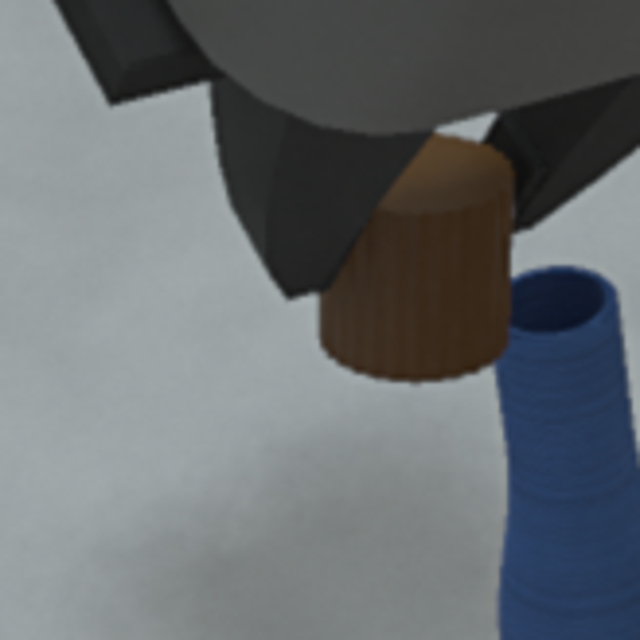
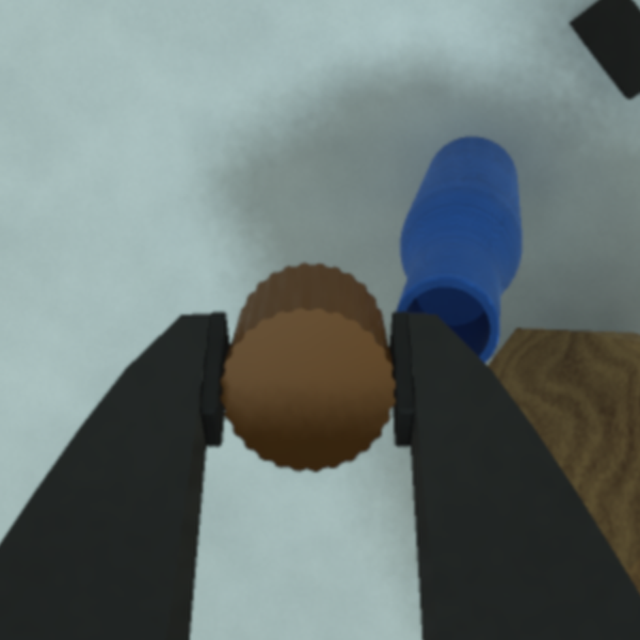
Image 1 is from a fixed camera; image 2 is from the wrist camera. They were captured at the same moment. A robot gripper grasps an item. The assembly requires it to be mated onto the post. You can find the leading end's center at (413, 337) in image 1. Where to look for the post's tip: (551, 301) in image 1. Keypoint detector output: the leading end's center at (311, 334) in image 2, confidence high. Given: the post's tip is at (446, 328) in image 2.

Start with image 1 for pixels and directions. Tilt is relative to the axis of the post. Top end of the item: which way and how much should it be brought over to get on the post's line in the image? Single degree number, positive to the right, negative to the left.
-9°

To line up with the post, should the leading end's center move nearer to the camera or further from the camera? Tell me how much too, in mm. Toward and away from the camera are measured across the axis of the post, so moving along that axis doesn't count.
9.8 mm further

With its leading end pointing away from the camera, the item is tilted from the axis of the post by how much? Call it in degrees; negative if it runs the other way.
-6

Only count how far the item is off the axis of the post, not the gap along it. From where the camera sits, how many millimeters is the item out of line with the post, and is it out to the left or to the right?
15.4 mm, to the left

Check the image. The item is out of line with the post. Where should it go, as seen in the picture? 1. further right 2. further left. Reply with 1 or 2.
1
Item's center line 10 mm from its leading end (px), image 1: (415, 253)
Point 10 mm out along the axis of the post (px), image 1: (541, 225)
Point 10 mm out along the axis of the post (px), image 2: (441, 355)
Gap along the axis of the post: 4.6 mm
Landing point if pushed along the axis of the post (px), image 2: (317, 323)
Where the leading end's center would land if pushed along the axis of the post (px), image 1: (419, 372)

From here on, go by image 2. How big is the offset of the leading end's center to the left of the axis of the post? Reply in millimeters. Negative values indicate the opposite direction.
17.2

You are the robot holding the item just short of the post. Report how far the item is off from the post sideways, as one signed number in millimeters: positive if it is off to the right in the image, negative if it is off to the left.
-17.2 mm

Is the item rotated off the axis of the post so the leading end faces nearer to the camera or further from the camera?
Further

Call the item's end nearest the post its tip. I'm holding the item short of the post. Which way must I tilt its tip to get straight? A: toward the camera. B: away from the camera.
A
